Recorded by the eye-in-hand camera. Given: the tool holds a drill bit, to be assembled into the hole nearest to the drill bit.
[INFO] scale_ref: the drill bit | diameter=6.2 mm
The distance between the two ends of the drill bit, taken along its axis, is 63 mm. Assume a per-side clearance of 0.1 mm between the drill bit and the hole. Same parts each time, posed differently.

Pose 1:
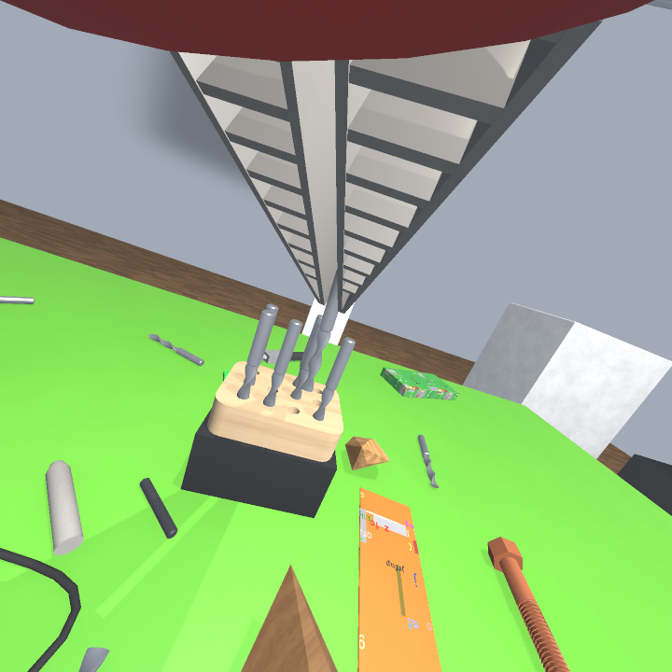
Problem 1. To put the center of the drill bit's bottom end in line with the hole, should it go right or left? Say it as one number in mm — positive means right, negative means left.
-2.5

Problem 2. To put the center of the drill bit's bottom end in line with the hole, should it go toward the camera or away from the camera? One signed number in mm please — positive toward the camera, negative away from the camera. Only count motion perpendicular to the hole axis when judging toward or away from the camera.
-2.3

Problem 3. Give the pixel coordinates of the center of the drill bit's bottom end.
[306, 389]

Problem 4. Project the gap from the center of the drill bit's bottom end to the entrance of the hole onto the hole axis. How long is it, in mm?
15.4 mm

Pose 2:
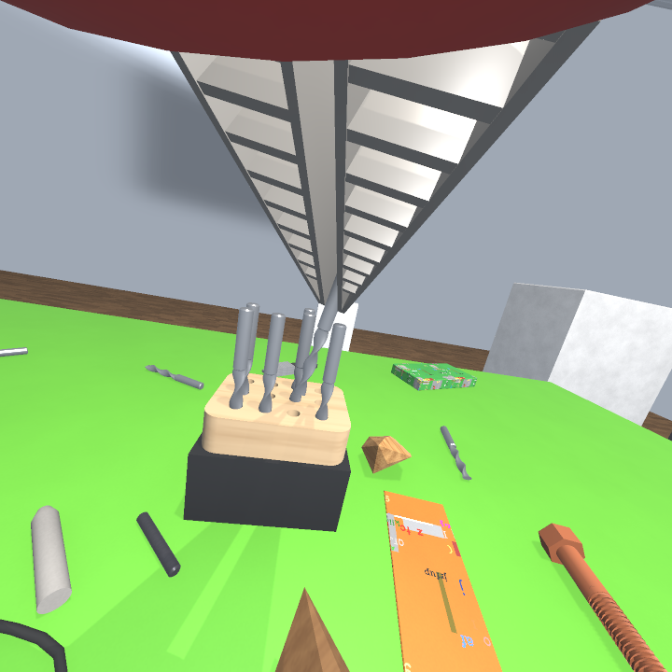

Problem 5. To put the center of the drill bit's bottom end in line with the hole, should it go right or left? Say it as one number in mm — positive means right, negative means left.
-1.0

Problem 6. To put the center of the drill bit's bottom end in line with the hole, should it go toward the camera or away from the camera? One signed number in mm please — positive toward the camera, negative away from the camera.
+3.0

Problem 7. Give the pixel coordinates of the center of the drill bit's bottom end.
[299, 393]

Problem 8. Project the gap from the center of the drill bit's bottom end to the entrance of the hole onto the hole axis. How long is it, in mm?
9.4 mm

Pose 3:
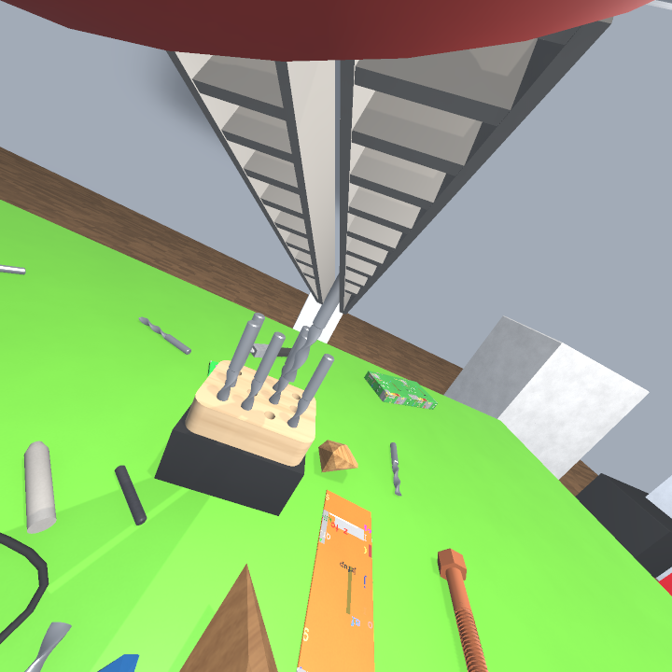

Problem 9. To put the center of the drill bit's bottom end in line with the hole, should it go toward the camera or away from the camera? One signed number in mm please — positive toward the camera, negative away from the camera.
-4.1

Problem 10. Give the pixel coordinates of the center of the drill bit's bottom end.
[288, 379]

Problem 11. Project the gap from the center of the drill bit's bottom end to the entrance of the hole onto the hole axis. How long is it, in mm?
27.9 mm

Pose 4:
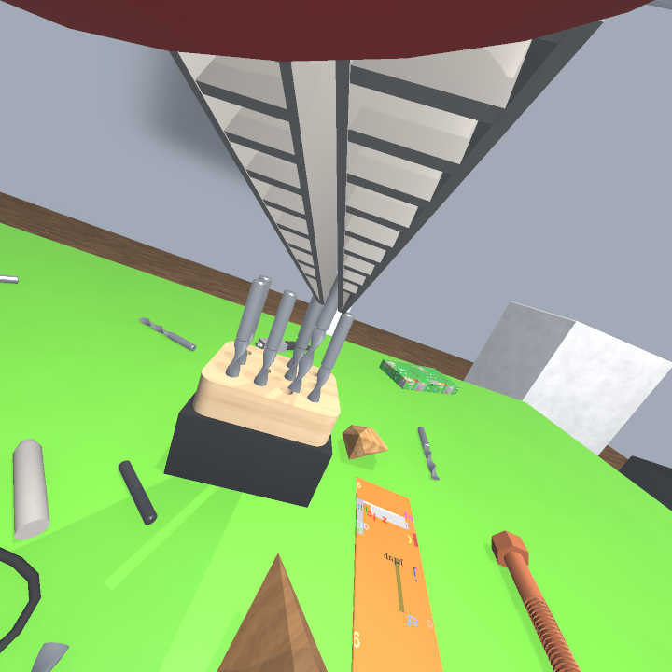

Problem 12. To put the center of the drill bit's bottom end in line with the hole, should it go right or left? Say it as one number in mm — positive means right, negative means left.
-2.9

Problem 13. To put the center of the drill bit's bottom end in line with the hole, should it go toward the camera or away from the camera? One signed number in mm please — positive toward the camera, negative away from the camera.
-1.1

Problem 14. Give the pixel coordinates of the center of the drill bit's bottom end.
[293, 390]

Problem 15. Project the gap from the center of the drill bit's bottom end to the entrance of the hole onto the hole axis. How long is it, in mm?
2.2 mm

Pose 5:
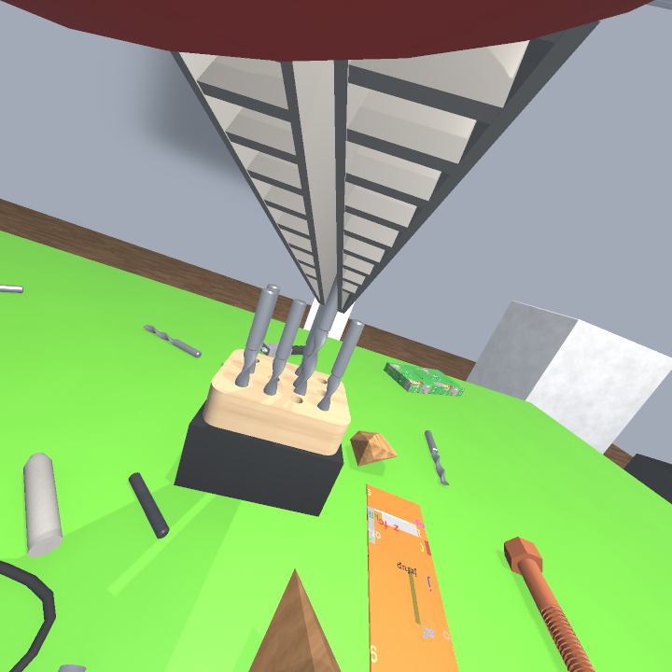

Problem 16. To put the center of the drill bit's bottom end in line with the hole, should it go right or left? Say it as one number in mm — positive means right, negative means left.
0.0

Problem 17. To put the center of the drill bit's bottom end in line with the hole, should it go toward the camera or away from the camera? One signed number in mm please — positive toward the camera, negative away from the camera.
0.0

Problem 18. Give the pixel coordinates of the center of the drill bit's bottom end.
[299, 393]

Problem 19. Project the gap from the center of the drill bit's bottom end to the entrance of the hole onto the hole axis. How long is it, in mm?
3.7 mm

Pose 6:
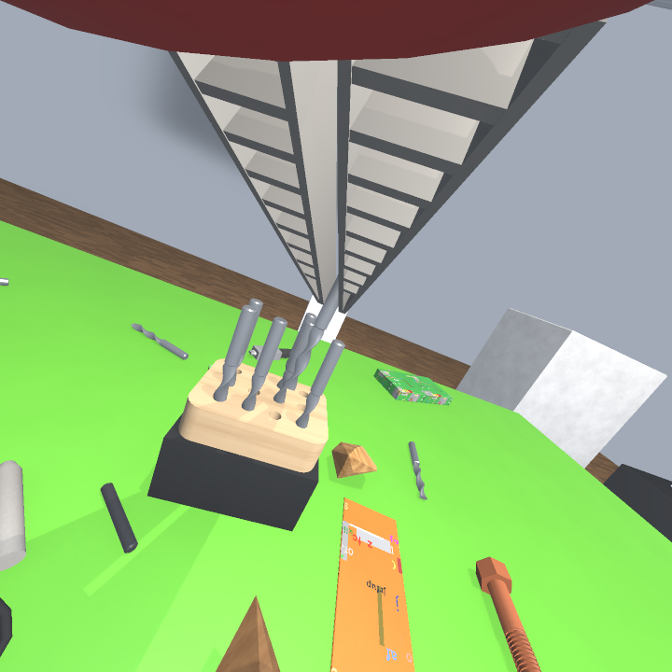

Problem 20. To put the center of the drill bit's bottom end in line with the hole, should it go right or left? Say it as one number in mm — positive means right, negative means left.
-1.0

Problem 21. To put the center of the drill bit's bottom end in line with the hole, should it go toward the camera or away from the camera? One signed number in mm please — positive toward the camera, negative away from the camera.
+4.4

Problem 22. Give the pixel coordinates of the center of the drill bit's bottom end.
[289, 387]

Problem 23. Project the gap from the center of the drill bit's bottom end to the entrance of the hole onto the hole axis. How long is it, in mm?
14.5 mm

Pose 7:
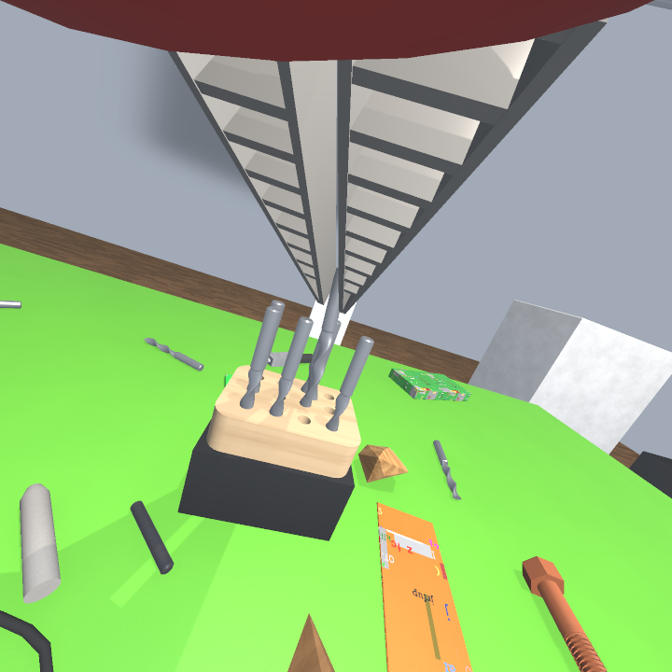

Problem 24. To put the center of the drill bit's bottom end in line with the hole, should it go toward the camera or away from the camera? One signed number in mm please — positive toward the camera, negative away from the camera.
+5.9

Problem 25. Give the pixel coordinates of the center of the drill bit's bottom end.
[310, 398]

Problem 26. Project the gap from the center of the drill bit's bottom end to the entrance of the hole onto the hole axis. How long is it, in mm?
8.5 mm

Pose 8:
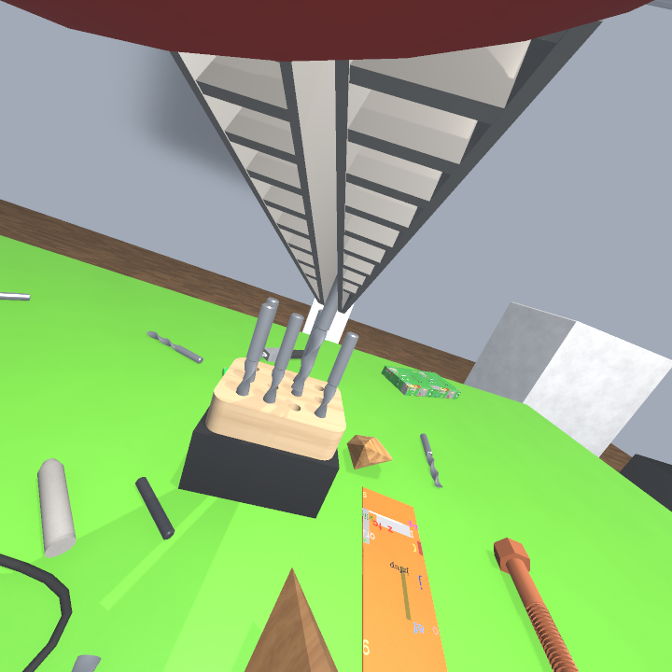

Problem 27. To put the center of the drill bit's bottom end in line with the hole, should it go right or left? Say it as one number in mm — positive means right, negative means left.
+2.4

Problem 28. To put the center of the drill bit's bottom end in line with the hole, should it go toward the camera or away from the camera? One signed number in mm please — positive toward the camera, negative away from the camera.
-2.1

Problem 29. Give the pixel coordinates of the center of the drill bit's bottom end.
[296, 389]

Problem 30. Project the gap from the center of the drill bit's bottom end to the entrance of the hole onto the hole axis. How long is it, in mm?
11.3 mm
